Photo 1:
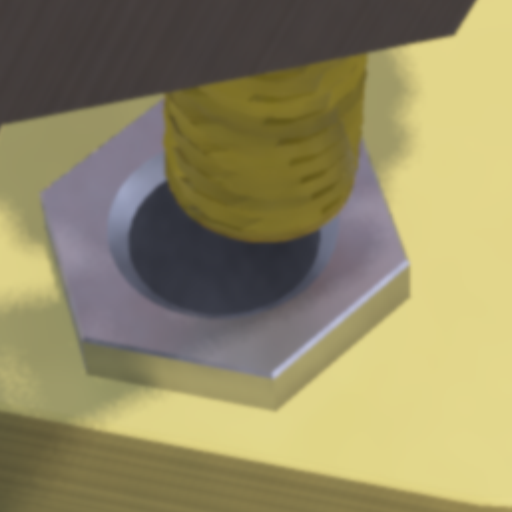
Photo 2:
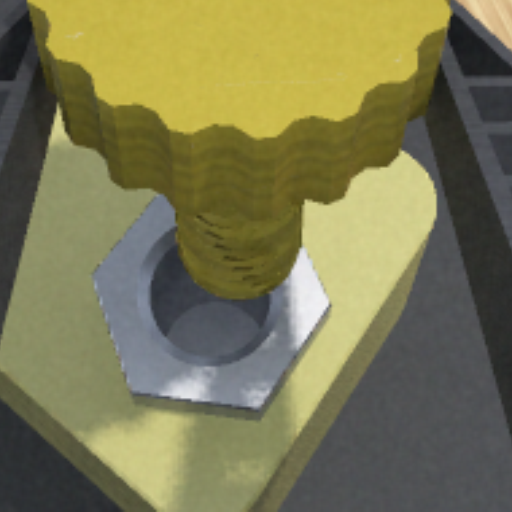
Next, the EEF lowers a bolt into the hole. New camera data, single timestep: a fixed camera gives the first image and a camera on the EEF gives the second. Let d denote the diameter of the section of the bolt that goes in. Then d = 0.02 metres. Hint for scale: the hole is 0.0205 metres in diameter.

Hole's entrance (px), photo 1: (223,225)
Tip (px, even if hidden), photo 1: (261,172)
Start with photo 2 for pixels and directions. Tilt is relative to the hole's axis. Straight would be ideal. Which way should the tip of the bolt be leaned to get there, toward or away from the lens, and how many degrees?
Away from the lens, 5°
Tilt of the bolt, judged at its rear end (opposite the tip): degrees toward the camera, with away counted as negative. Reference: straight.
-5°
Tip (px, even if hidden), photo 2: (238,241)
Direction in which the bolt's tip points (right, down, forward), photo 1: [-0.11, 0.58, 0.81]
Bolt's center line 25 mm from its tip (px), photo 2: (239,162)
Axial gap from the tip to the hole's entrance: 13 mm
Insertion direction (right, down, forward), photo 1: [-0.03, 0.56, 0.83]
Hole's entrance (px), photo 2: (209,288)
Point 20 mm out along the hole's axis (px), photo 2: (206,244)
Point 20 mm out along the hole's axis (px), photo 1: (210,102)
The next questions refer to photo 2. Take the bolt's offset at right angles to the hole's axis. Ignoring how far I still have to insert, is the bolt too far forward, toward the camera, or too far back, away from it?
It's too far back.
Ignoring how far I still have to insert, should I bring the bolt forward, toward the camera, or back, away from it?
I should bring it forward.
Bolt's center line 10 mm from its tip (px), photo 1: (263,106)
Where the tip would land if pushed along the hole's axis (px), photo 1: (267,250)
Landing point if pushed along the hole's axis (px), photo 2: (239,270)
